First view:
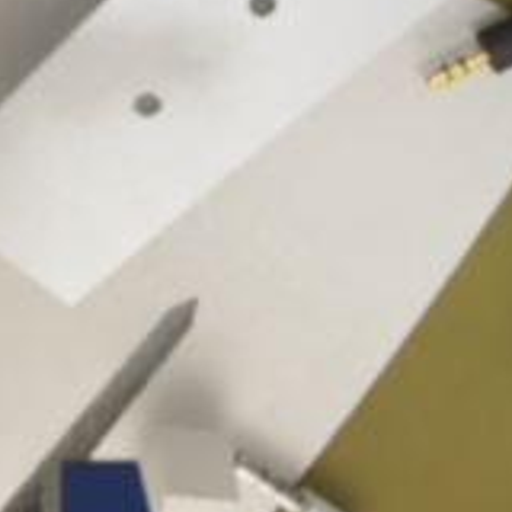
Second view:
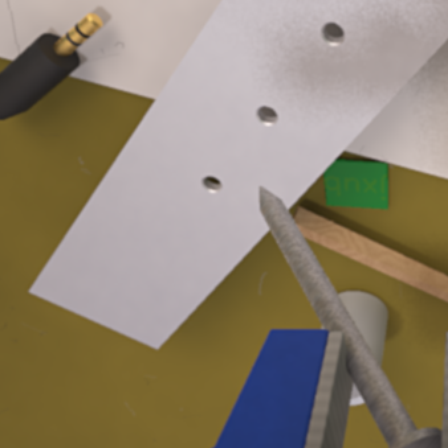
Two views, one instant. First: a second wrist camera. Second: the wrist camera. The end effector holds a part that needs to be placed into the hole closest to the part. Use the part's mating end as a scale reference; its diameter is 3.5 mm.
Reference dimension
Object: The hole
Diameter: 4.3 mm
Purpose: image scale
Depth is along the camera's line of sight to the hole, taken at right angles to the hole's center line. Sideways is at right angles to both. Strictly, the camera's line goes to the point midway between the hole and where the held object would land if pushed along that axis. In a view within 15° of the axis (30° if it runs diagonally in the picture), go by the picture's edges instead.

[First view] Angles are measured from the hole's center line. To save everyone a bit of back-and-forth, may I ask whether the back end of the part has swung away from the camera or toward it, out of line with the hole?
Toward
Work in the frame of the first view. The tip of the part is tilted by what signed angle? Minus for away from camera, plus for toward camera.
-9°
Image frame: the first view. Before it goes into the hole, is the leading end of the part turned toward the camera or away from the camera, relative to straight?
away
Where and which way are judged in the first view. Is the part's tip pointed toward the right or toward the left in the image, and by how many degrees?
Toward the right, 29°
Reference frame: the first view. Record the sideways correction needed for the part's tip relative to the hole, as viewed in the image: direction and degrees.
Left, 29°
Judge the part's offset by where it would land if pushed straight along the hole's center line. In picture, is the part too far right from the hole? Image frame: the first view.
Yes
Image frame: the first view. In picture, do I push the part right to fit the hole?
No
